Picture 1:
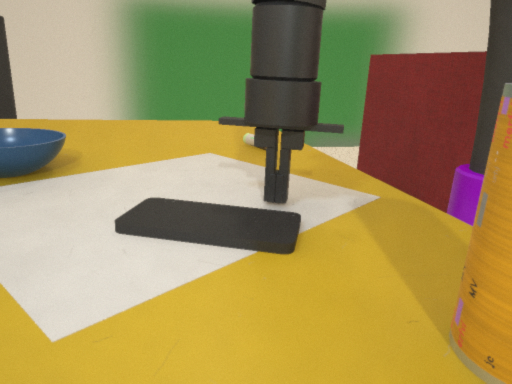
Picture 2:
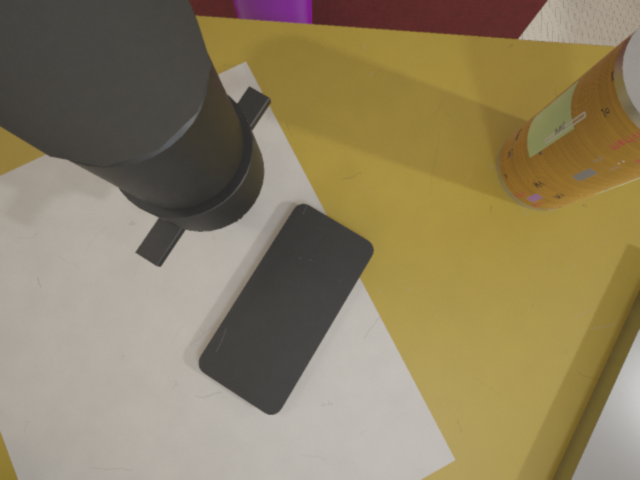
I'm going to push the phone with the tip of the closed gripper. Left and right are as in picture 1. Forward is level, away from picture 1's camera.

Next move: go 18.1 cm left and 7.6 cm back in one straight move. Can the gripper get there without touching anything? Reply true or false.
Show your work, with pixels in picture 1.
Path of the gripper's tip: [275, 199] to [43, 221]
Height above the table: 0.4 cm to 0.4 cm
After 5.4 cm, a finger hits the phone at [212, 207].
Answer: false
